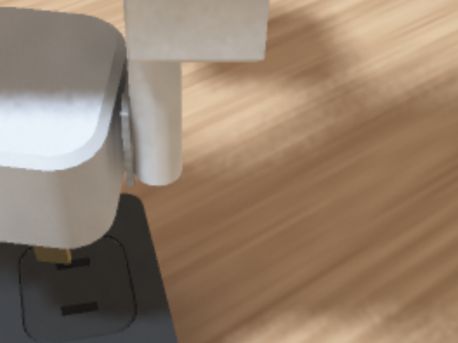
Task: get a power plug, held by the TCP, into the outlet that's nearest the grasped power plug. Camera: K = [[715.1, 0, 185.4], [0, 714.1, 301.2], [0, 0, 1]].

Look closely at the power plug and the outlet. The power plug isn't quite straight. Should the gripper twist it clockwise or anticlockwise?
anticlockwise
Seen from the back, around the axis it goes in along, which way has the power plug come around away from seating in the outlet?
Clockwise
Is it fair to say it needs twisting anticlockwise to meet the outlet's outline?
Yes
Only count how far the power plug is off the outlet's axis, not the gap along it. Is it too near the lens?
No
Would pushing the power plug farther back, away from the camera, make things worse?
Yes
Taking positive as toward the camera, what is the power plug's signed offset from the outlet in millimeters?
-4 mm
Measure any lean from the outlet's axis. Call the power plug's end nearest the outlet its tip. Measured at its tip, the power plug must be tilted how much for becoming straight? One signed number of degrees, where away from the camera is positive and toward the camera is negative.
-11°
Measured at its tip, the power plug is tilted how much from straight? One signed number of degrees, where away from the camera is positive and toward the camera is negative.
+11°
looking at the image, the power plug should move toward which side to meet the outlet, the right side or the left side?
the right side
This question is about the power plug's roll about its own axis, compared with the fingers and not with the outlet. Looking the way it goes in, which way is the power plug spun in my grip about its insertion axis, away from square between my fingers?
Clockwise
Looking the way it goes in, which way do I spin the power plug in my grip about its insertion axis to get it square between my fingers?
Counterclockwise
